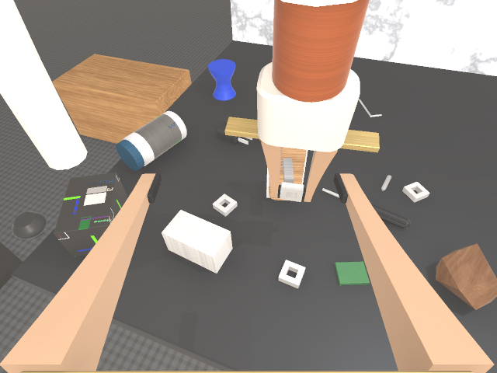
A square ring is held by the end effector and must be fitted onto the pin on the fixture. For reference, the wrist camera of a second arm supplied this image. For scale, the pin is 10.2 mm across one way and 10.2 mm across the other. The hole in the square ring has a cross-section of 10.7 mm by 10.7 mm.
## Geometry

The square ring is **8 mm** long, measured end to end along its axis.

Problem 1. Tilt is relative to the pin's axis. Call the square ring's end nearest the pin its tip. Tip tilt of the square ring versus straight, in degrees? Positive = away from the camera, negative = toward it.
-9°

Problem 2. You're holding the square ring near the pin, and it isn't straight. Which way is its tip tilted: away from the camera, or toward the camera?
toward
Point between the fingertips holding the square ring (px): (290, 197)
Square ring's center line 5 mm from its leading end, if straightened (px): (292, 192)
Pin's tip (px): (288, 182)
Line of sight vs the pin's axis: 47°
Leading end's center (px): (292, 188)

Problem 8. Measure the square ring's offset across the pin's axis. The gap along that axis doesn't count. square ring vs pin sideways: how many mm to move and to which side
2.7 mm, left
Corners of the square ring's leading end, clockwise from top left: (281, 181), (304, 184), (301, 195), (280, 193)
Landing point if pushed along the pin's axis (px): (291, 182)
